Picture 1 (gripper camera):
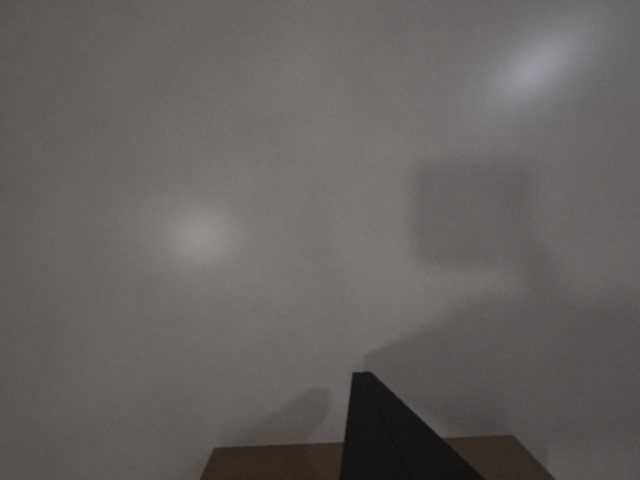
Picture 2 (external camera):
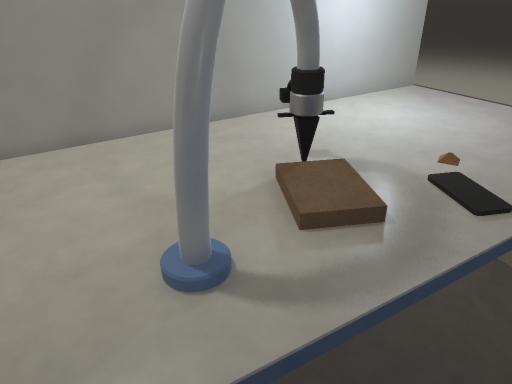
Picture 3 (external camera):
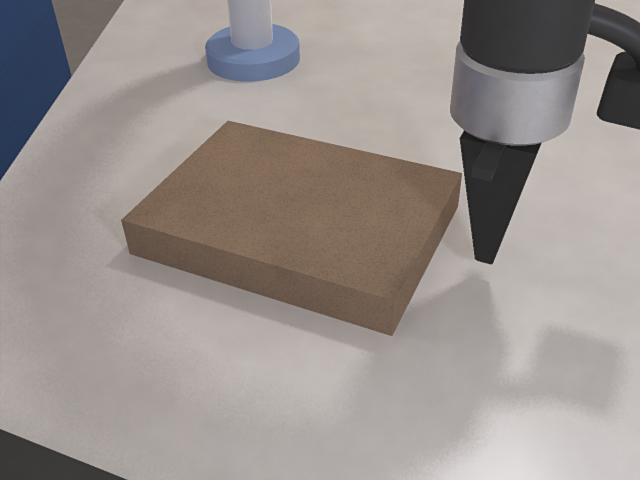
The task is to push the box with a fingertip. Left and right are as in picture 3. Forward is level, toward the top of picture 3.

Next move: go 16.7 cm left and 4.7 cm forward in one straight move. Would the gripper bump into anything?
Yes.
